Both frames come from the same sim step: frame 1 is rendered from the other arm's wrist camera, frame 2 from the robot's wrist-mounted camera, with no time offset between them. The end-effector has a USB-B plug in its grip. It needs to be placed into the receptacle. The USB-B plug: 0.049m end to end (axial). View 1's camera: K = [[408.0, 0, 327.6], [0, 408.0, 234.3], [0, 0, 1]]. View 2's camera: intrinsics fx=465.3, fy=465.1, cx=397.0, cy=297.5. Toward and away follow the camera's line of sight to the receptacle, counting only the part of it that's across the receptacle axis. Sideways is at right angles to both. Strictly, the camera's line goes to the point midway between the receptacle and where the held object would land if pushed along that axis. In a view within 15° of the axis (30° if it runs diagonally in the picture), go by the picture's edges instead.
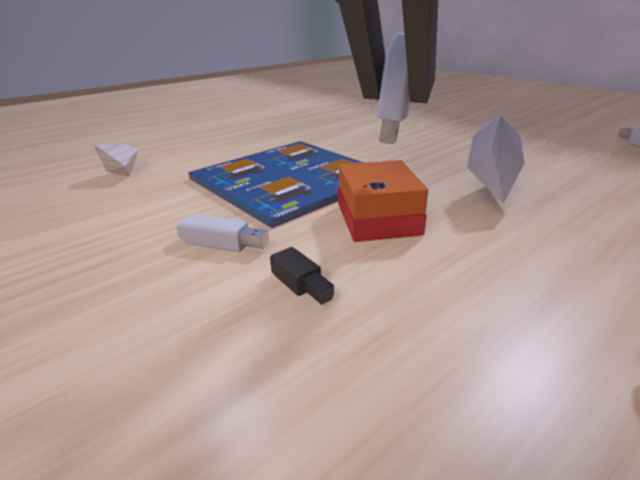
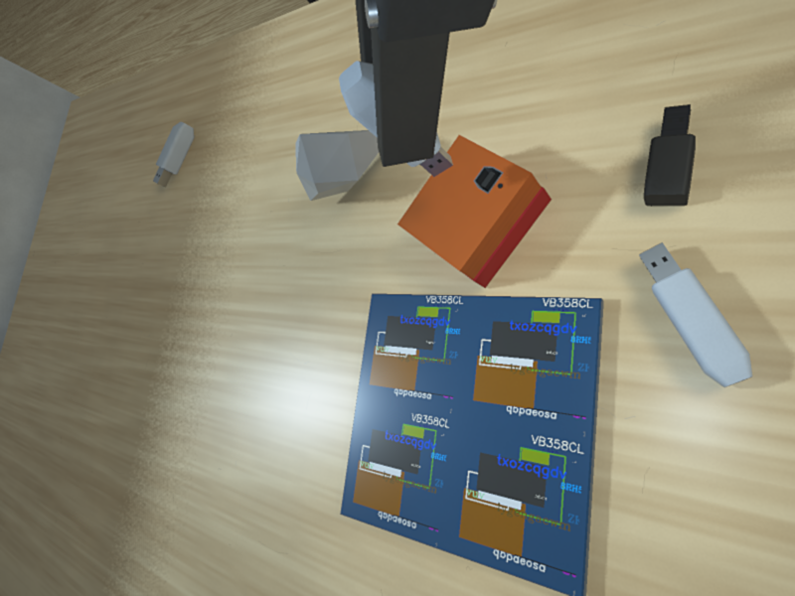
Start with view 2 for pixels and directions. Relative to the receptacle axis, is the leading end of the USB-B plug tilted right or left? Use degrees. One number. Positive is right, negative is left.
1
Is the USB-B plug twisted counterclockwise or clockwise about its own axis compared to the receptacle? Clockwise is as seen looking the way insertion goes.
clockwise
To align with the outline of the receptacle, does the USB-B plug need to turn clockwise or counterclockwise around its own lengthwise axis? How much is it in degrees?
counterclockwise, 33 degrees
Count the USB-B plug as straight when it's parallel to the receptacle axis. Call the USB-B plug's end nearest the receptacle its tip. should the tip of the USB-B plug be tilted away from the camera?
yes
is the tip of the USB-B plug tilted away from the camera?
no
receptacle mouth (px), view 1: x=378, y=185
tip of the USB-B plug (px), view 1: x=388, y=141
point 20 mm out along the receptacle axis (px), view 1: x=380, y=147
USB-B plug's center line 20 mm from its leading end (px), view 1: x=395, y=100
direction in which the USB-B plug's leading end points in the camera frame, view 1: [-0.09, 0.87, 0.49]
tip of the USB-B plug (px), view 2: x=441, y=163
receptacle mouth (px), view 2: x=487, y=178
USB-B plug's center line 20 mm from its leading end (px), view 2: x=409, y=133
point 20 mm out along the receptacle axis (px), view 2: x=465, y=154
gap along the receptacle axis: 20.3 mm
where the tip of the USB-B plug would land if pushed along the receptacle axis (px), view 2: x=465, y=187
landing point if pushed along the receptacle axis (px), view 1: x=385, y=179
